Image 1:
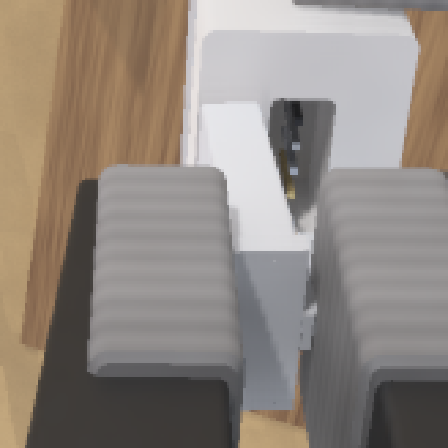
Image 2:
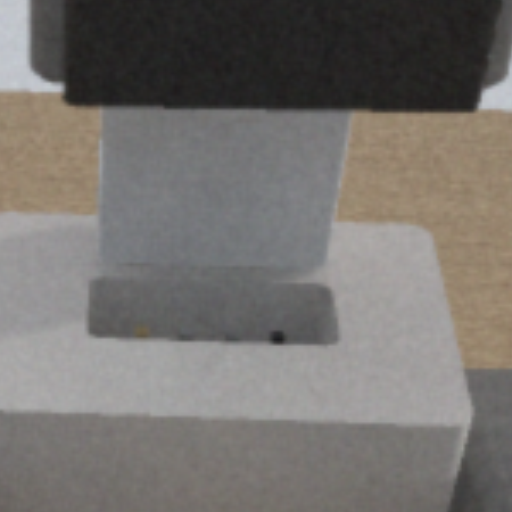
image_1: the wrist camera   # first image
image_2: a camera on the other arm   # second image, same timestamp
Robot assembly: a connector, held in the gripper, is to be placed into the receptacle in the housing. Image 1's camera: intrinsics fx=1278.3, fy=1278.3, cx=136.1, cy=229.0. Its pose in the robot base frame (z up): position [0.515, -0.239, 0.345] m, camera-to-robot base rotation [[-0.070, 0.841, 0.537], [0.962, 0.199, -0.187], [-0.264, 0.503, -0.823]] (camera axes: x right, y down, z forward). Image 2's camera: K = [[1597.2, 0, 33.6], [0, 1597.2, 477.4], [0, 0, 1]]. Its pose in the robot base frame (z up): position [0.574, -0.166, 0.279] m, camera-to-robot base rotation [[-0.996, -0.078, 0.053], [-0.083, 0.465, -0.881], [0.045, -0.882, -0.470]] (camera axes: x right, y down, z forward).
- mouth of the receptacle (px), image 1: x=296, y=168
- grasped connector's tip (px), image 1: x=226, y=167
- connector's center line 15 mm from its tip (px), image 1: x=248, y=266
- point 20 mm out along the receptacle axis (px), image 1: x=322, y=306
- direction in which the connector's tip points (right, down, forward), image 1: [-0.05, -0.55, 0.83]
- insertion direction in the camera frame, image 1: [0.01, -0.55, 0.83]
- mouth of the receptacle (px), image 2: x=211, y=310
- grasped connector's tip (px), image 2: x=209, y=241
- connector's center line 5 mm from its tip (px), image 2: x=217, y=169
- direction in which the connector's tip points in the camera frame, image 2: [0.00, 0.69, 0.72]
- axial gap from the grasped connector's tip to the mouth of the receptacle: 0 mm
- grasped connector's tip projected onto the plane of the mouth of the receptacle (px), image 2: x=209, y=245
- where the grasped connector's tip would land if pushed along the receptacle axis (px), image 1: x=226, y=165
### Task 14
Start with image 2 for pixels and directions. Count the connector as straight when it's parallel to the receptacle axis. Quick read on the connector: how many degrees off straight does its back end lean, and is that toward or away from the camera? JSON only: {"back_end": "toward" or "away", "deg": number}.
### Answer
{"back_end": "toward", "deg": 3}
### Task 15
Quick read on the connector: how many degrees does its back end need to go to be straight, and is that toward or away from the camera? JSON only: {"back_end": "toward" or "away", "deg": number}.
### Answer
{"back_end": "away", "deg": 3}
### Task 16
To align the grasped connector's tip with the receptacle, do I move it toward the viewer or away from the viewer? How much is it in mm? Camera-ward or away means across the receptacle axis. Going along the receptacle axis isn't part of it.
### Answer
6 mm toward
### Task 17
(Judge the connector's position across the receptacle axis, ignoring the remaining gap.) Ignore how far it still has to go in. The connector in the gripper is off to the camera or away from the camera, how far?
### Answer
Away from the camera, 6 mm.
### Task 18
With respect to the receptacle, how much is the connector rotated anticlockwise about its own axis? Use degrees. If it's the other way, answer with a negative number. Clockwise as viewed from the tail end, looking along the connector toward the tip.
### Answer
1
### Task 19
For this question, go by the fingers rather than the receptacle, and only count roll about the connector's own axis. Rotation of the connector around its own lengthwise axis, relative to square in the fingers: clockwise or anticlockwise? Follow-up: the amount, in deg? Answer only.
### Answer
0°
